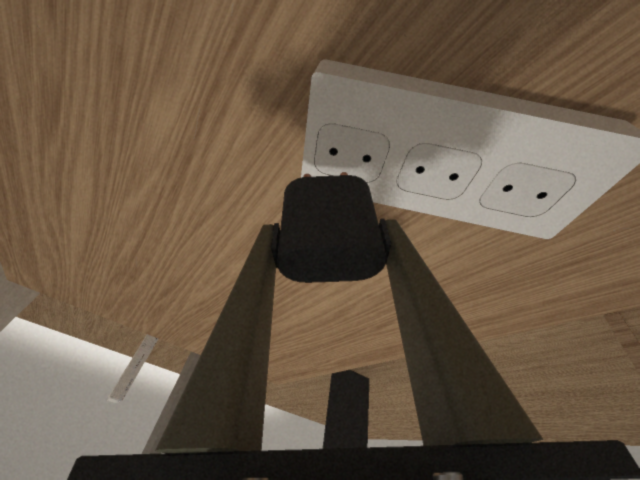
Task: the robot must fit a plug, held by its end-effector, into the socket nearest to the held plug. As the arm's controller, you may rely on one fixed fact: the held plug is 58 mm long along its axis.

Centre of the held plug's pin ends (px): (325, 175)
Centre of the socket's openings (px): (350, 155)
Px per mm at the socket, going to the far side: 1.6
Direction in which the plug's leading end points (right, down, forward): [-0.02, -0.73, 0.69]
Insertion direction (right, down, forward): [0.17, -0.71, 0.69]
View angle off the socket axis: 30 deg
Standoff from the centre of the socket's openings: 18.2 mm
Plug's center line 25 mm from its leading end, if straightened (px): (317, 206)
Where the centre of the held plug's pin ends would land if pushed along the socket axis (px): (330, 157)
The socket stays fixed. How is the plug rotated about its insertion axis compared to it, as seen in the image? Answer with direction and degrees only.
counterclockwise 10 degrees
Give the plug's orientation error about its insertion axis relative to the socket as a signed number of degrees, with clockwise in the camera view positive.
-10°
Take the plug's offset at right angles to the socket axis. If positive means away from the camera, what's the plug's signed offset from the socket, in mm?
+3.9 mm
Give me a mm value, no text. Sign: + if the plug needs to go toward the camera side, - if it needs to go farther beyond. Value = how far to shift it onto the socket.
3.9
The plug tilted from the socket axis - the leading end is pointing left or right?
Left
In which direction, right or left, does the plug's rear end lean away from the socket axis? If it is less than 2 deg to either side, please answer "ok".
Right
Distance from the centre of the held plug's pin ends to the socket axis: 11.5 mm
